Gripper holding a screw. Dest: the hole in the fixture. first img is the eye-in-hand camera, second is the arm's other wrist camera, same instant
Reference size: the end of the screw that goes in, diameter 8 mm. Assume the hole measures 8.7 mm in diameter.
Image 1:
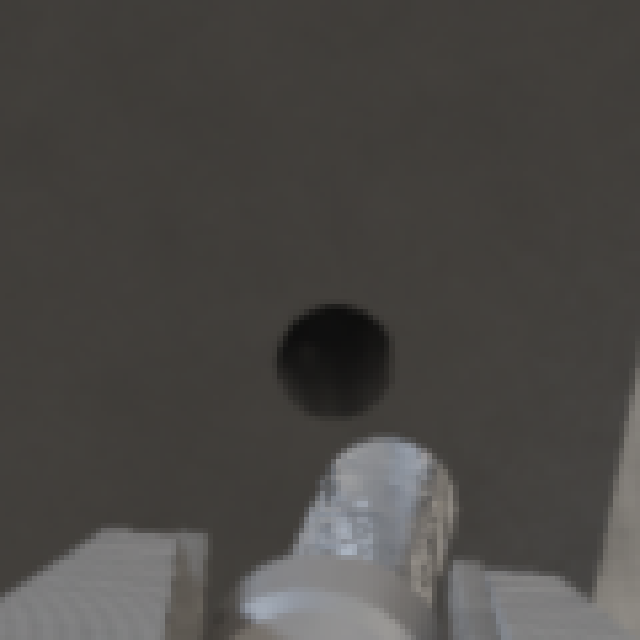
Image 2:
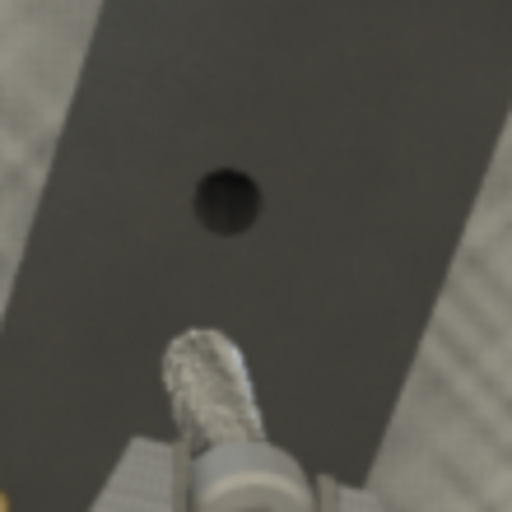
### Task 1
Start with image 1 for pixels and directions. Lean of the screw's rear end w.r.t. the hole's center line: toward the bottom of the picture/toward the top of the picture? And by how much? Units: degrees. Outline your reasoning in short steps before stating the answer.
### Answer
Leading end at (388, 501)
20 mm back along its center line: (351, 605)
If it were straight, that would be at (418, 615)
The difference has a component of 8.5 px toward the top of the picture
At about 18.25 px/mm, that's 8.5 / 18.25 = 0.5 mm
Its rear end leans asin(0.5 / 20) = 1° that way, so its leading end points toward the bottom of the picture
=> 1 deg up
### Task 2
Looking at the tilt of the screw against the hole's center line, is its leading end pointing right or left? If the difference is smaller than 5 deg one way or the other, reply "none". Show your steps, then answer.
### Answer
Leading end at (388, 501)
20 mm back along its center line: (351, 605)
If it were straight, that would be at (418, 615)
The difference has a component of 66.7 px left
At about 19.02 px/mm, that's 66.7 / 19.02 = 3.5 mm
Its rear end leans asin(3.5 / 20) = 10° that way, so its leading end points right
=> right
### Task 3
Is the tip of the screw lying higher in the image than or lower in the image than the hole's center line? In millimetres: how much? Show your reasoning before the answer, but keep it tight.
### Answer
Leading end at (388, 501), hole at (335, 362)
Gap along the axis ≈ 45.4 mm
Pushed straight in, it lands at (338, 316)
Its miss has a component of 45.6 px toward the top of the picture
Scale that way ≈ 13.34 px/mm
Offset = 45.6 / 13.34 = 3.4 mm
=> 3.4 mm higher
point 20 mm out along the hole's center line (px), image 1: (354, 438)
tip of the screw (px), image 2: (201, 363)
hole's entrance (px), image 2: (227, 202)
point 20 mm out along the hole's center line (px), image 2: (219, 254)
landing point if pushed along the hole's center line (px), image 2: (221, 228)
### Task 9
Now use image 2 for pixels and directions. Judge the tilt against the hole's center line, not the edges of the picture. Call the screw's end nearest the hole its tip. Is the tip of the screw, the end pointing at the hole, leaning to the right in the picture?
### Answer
No
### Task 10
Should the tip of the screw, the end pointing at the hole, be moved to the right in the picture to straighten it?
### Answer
Yes
